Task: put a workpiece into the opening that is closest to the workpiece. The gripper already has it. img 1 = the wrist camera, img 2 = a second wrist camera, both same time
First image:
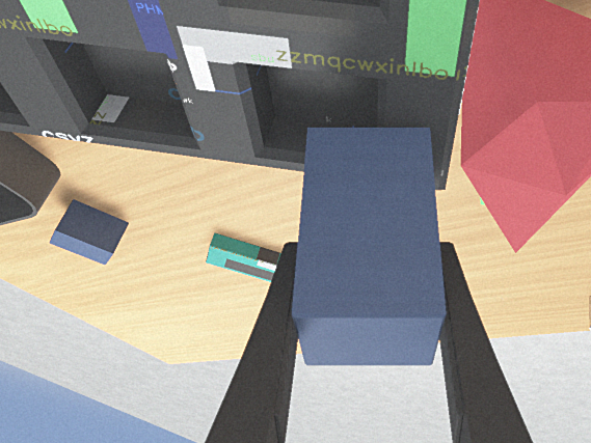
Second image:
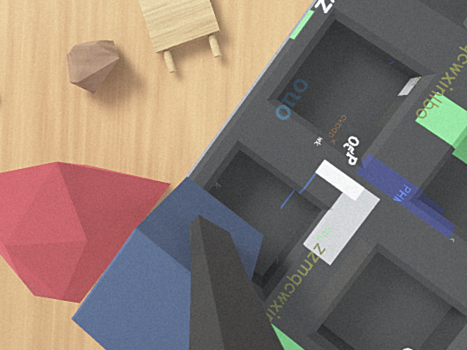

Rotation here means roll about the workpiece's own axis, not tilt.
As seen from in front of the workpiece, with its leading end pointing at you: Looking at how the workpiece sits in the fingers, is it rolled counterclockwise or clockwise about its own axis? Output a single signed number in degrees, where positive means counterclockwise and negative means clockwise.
0
